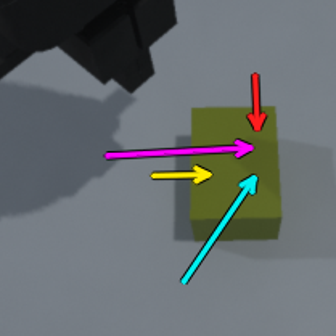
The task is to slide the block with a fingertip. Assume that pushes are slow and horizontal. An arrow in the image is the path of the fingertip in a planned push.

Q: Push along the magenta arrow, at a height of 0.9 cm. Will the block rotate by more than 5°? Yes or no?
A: Yes
